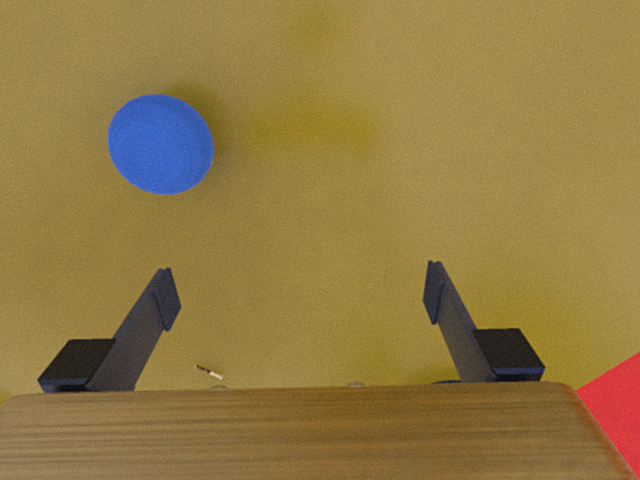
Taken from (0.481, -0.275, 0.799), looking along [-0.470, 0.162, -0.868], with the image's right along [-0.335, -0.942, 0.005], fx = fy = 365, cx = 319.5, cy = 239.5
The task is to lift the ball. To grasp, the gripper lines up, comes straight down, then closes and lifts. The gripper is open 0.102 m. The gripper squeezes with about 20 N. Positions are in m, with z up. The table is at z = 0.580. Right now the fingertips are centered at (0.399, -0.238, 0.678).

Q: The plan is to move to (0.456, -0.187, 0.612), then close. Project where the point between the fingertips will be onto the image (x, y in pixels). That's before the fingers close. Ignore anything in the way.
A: (173, 149)

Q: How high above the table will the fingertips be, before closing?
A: 0.032 m

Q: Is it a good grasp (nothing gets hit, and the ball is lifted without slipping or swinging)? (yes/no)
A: yes

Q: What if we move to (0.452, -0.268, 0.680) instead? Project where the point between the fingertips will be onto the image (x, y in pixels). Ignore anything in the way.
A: (326, 137)

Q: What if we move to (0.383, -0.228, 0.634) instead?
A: (296, 262)

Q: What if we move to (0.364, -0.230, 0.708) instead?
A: (311, 405)

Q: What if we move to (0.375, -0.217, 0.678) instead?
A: (275, 336)

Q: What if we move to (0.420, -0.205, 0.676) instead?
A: (204, 264)

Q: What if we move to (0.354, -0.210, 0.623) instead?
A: (288, 299)

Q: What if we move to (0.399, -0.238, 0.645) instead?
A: (303, 243)

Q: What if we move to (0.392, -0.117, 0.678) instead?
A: (67, 364)
